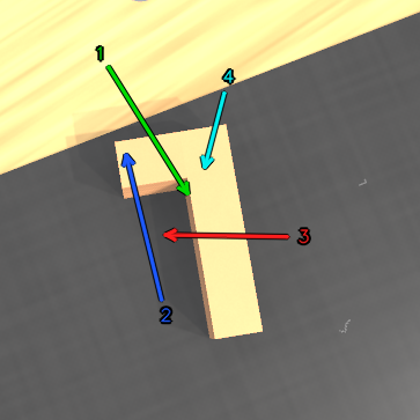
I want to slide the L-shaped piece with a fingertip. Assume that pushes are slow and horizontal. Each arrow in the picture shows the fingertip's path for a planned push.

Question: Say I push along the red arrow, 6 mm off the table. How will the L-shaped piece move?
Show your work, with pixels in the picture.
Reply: The push goes from (287, 236) to (165, 234).
In the picture, it goes mostly left.
The center of mass is at (201, 217).
The push's line passes below the center of mass.
Pushing left, below the center of mass, turns it clockwise.
Answer: It slides, and turns clockwise by about 35° (seen from above).
